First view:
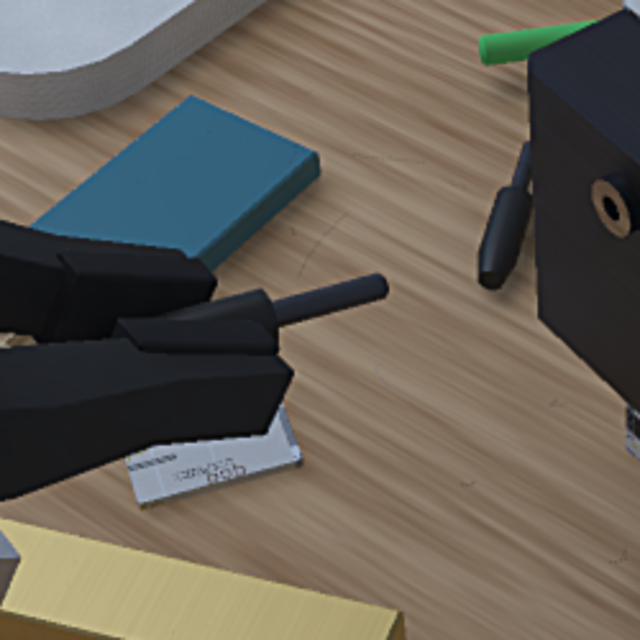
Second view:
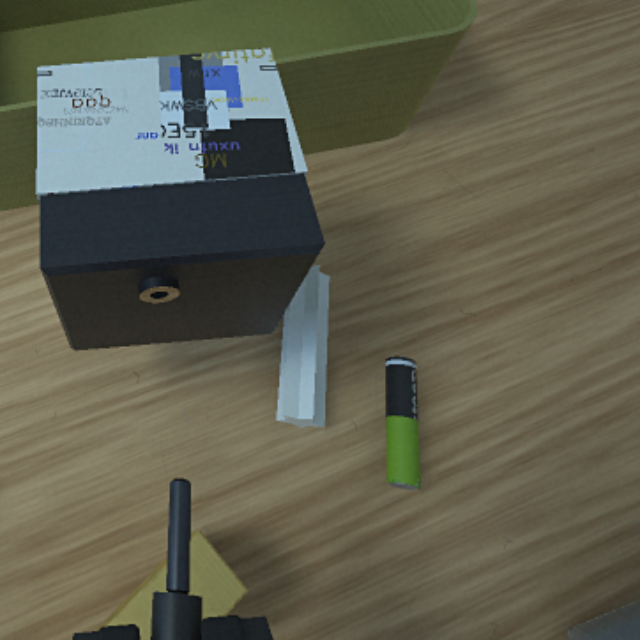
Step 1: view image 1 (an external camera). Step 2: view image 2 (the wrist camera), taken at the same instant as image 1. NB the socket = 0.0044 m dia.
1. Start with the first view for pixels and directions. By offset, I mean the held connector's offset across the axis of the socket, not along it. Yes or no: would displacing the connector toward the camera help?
No
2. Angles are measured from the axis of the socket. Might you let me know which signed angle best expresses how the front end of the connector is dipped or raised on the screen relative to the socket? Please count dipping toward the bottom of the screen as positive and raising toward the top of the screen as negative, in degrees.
+11°
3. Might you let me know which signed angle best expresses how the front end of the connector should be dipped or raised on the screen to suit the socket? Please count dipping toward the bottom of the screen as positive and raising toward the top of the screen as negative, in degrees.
-11°
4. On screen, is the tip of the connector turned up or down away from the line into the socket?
down
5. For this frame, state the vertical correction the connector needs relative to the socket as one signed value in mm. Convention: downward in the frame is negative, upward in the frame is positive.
-5.3 mm
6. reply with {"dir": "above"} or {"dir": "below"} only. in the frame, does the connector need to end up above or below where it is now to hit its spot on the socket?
{"dir": "below"}
